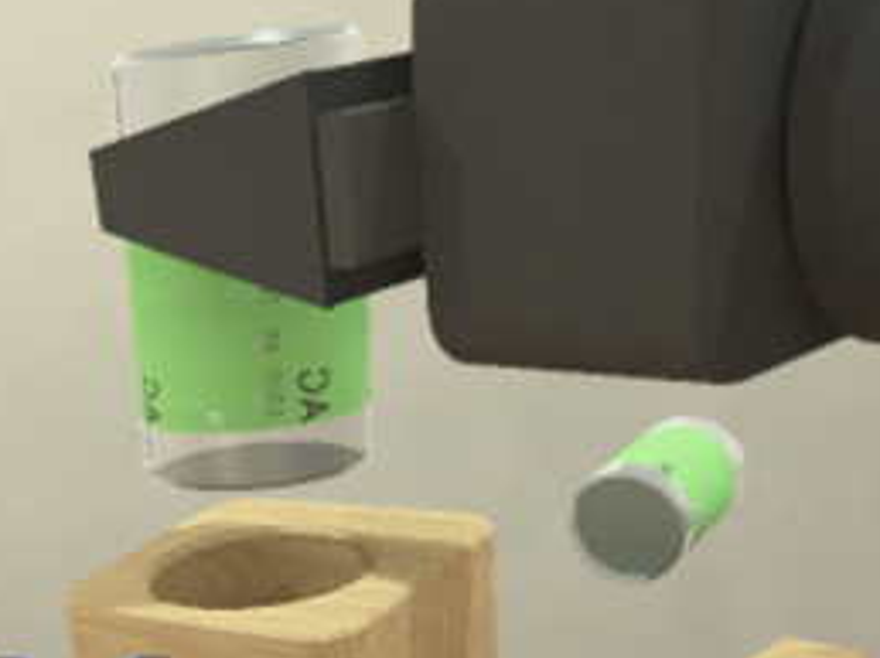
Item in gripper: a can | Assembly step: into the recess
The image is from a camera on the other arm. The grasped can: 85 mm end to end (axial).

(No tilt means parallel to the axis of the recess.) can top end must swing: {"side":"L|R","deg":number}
{"side":"L","deg":3}

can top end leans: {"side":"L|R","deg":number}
{"side":"R","deg":3}

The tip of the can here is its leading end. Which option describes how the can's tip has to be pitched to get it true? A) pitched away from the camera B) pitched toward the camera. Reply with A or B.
A

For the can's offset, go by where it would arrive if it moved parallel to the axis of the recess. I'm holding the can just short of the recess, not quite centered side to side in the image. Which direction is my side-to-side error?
Rightward.
